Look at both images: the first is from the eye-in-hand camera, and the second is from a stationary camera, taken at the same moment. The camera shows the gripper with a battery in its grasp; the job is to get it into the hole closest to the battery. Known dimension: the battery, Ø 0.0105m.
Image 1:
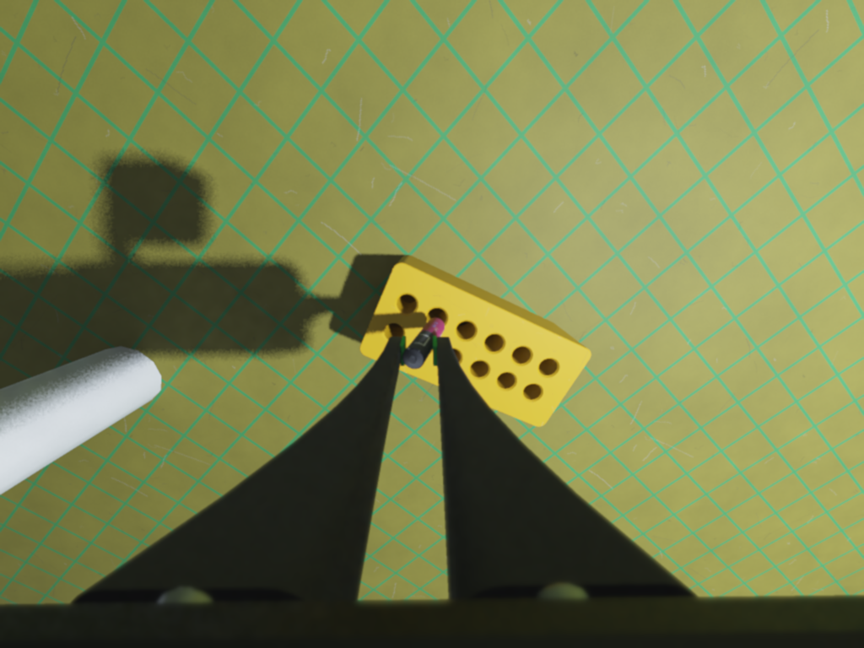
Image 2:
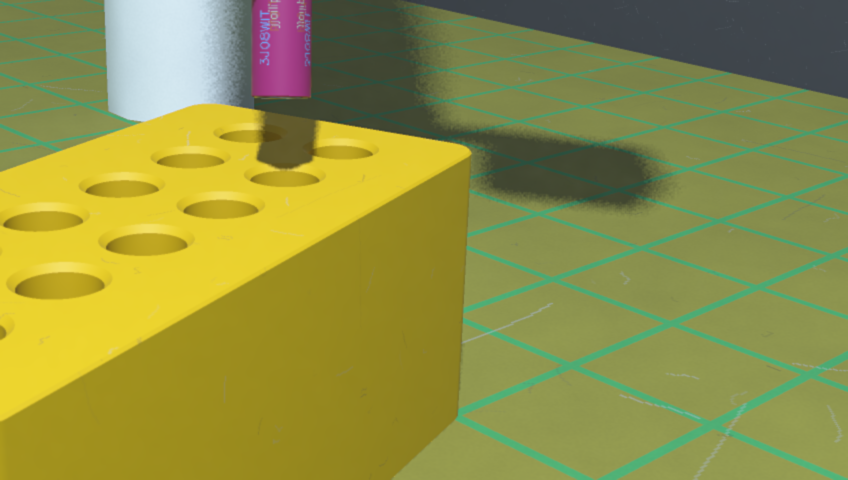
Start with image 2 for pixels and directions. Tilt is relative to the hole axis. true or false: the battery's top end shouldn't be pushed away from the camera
true
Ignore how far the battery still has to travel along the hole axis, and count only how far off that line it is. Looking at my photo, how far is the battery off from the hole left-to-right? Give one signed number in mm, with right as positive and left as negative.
-1 mm
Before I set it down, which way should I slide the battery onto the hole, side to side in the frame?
Right
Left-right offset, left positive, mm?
1 mm
